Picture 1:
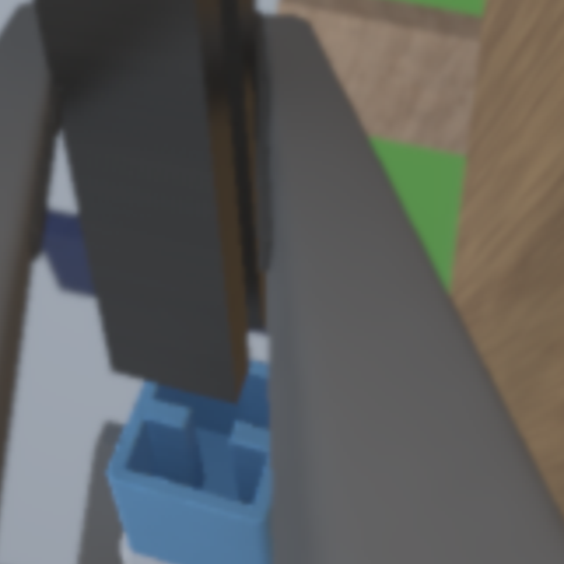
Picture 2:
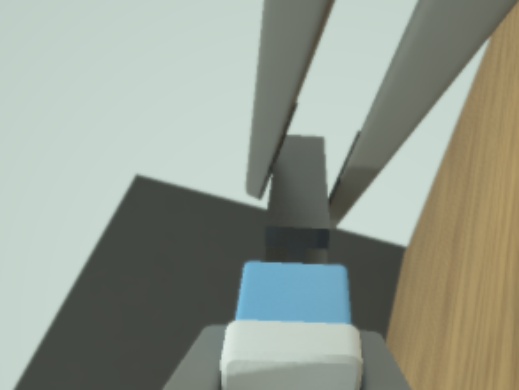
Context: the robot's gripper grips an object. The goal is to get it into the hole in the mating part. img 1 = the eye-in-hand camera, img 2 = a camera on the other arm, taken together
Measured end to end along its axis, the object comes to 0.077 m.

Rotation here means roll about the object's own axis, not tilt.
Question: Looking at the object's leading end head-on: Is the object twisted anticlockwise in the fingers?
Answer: Yes
